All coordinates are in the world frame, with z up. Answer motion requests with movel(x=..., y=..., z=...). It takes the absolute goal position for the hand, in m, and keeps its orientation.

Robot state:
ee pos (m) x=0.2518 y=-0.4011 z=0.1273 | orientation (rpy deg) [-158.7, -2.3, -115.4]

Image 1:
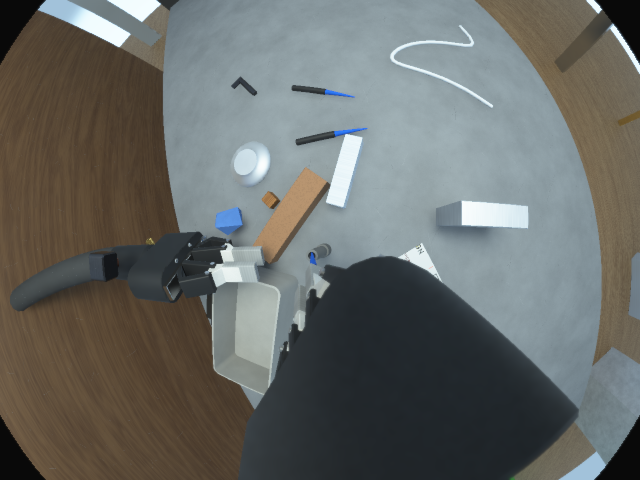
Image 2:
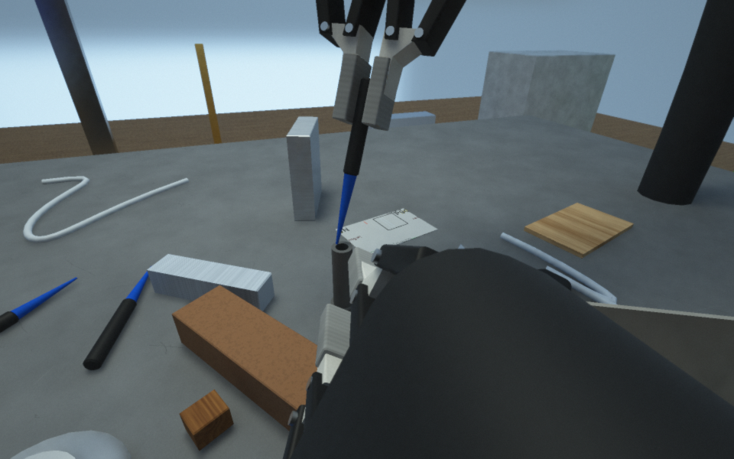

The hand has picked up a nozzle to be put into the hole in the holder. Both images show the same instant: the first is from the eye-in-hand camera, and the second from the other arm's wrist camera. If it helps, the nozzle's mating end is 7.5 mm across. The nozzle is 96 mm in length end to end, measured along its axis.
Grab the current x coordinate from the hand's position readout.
0.2518 m
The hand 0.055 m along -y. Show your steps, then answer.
Now at x=0.2518 y=-0.4011 z=0.1273
Move by x=0.0000 y=-0.0550 z=0.0000
x: 0.2518 + 0.0000 = 0.2518
y: -0.4011 - 0.0550 = -0.4561
z: 0.1273 + 0.0000 = 0.1273
So: movel(x=0.2518, y=-0.4561, z=0.1273)
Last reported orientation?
[-158.7, -2.3, -115.4]
